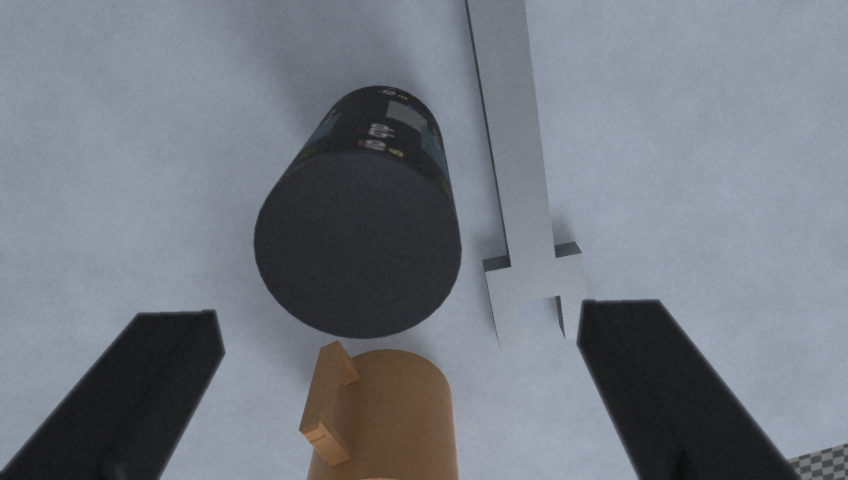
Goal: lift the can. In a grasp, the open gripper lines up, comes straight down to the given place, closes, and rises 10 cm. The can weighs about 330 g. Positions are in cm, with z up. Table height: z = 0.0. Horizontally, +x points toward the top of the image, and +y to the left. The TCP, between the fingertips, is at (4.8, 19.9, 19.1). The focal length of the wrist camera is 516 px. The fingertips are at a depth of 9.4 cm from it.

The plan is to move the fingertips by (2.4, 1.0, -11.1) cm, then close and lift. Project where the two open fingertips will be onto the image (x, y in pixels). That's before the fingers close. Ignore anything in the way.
(287, 91) and (470, 87)

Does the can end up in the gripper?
No
